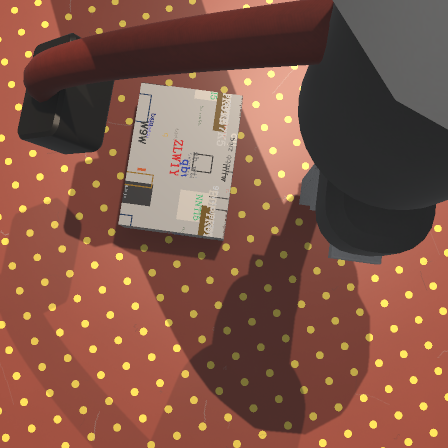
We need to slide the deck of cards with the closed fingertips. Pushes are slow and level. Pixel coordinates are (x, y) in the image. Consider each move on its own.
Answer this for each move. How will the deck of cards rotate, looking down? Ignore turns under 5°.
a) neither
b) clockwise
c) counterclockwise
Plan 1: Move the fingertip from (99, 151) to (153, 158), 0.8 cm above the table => a
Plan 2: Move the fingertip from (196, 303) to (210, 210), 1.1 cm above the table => c
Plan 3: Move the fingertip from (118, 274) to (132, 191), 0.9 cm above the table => b
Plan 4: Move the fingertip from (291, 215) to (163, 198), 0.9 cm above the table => b
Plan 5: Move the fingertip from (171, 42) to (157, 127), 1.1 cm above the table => c
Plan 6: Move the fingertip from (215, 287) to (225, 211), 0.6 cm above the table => c
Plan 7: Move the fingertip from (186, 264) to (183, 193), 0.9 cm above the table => a
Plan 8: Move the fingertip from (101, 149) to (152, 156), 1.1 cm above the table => a
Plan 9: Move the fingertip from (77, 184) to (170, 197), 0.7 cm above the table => c
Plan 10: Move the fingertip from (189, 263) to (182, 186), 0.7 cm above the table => a
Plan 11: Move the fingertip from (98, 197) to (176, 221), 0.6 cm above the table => c
